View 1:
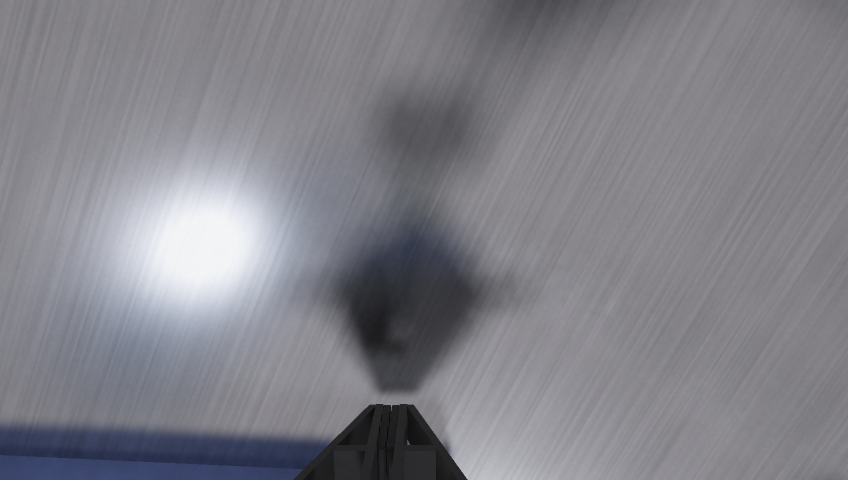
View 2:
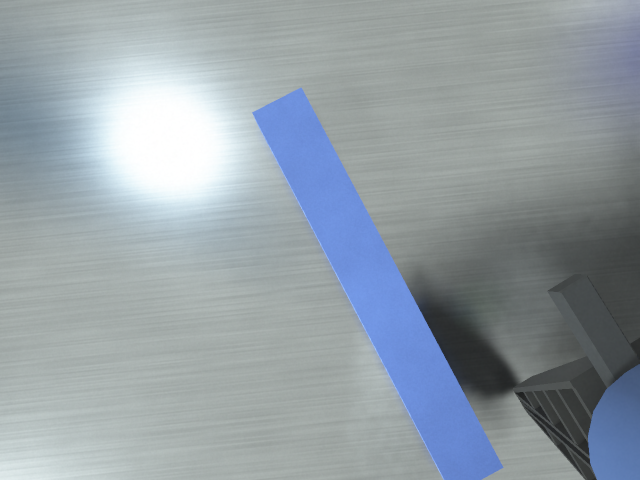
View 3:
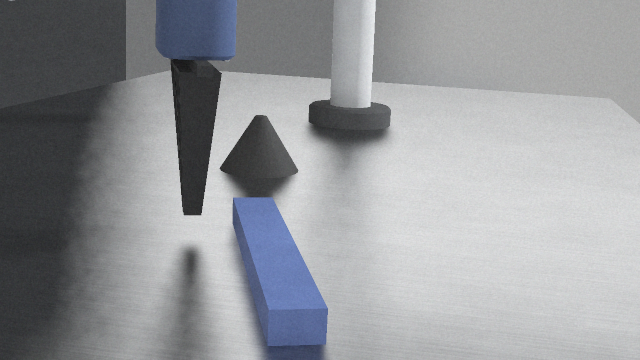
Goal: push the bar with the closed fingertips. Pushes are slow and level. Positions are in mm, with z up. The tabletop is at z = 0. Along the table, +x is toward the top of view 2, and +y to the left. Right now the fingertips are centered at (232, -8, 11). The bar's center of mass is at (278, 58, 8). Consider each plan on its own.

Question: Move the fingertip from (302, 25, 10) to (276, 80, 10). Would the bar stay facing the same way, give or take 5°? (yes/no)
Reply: no

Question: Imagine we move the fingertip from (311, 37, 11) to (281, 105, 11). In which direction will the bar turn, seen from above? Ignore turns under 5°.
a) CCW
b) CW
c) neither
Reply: a

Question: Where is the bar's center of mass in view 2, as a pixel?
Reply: (373, 285)
